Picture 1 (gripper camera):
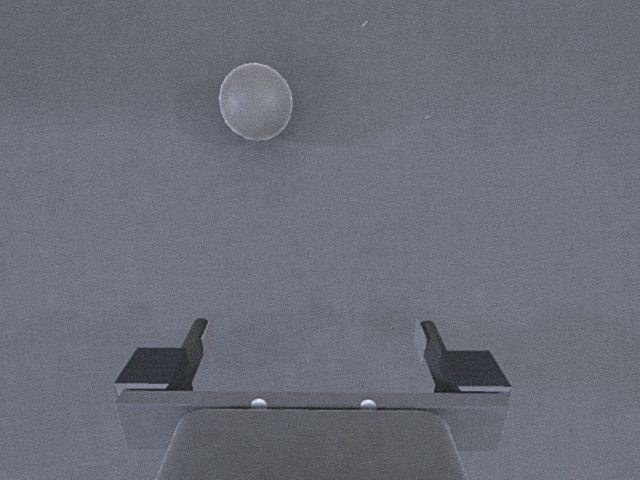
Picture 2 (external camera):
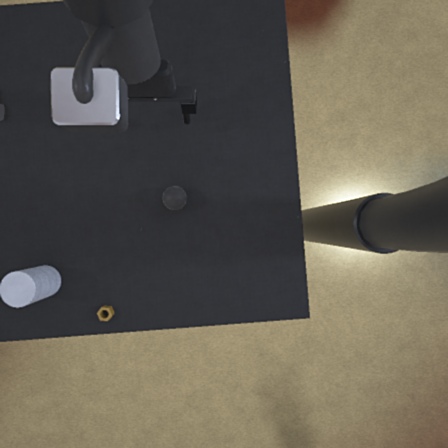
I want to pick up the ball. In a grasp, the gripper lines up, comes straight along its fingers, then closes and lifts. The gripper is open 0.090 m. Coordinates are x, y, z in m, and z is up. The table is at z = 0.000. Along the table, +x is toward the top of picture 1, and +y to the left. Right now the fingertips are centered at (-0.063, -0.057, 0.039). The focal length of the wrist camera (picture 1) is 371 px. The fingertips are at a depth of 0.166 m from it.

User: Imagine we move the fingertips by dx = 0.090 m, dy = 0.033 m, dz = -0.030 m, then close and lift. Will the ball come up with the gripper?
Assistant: No

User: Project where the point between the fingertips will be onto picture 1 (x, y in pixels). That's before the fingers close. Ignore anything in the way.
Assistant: (250, 138)

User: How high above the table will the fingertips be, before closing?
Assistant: 0.009 m

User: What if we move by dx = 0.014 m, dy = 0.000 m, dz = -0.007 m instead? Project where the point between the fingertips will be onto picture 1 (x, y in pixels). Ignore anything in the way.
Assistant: (314, 294)

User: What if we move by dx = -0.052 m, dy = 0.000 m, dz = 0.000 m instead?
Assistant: (314, 439)

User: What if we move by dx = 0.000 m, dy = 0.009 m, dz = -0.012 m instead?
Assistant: (295, 321)

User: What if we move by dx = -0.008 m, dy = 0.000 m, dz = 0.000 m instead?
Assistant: (314, 346)
